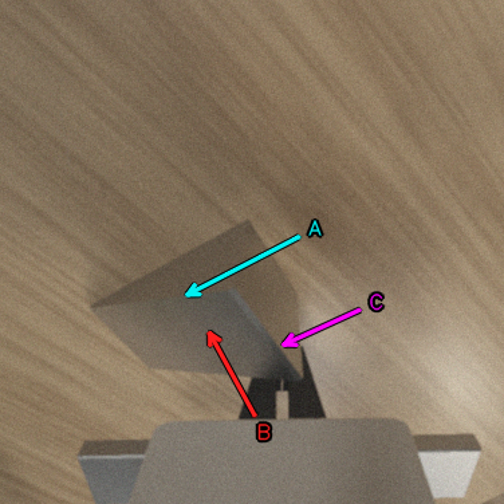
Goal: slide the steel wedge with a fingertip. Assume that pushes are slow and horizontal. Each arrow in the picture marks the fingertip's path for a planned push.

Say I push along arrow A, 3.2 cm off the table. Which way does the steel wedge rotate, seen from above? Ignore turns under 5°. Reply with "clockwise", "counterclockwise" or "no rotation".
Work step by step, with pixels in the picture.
The push goes from (298, 237) to (187, 294).
In the picture, it goes mostly left.
The center of mass is at (210, 310). Projected to the push's height, it's at (203, 336).
The push's line passes above the center of mass.
Pushing left, above the center of mass, turns it counterclockwise.
Answer: counterclockwise
